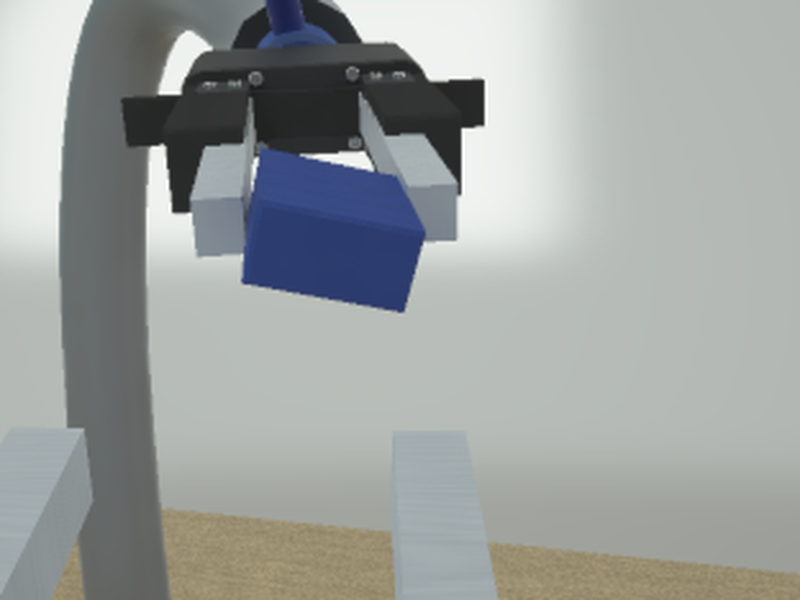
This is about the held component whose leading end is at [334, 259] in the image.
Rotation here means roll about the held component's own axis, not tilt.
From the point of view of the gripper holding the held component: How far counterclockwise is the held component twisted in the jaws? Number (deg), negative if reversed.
15
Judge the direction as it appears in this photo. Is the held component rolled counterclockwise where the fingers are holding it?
No
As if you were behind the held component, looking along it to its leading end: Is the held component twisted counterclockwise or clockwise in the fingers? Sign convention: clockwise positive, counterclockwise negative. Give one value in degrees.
-15
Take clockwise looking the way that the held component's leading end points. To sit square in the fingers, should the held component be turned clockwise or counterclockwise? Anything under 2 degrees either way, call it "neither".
Clockwise
